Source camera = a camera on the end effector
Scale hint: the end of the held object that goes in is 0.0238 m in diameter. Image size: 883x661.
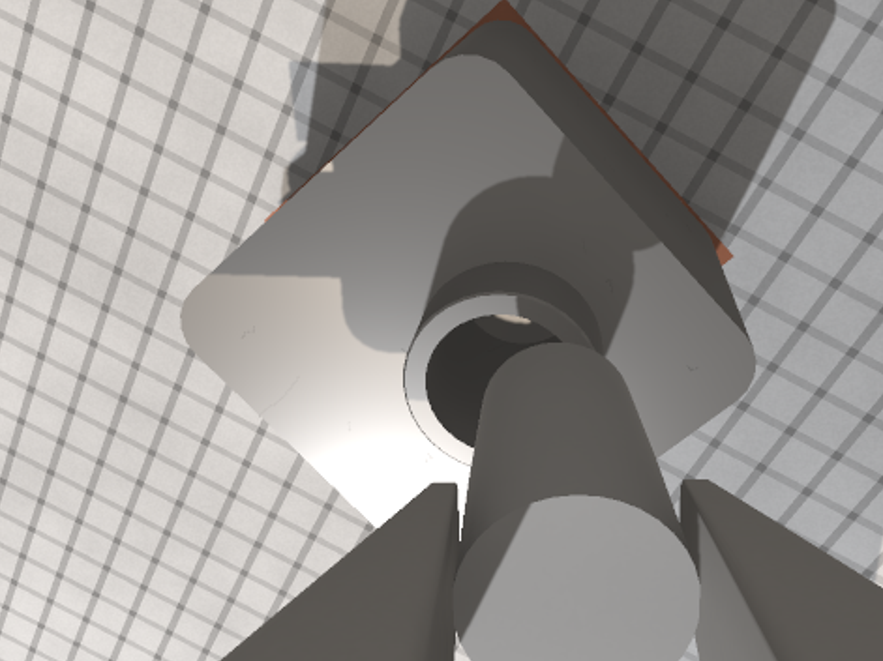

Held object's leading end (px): (557, 411)
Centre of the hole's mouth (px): (502, 386)
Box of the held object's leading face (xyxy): [482, 342, 631, 478]
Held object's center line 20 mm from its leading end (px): (564, 488)
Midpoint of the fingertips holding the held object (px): (569, 519)
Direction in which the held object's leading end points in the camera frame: [-0.01, -0.25, 0.97]
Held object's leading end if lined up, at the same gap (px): (495, 420)
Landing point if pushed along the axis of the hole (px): (559, 378)
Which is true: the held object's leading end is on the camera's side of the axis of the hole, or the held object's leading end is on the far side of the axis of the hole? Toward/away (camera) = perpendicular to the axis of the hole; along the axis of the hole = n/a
Camera's side
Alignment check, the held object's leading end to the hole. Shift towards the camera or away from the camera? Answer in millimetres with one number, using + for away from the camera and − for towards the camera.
2.7
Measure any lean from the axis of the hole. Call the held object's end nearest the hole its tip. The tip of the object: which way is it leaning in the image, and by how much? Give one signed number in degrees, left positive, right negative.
4.5°
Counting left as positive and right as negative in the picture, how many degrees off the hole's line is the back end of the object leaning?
-4.5°
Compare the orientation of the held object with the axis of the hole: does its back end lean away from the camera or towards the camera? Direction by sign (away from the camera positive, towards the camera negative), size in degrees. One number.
-2.3
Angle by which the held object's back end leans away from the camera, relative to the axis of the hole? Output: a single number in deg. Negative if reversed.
-2.3
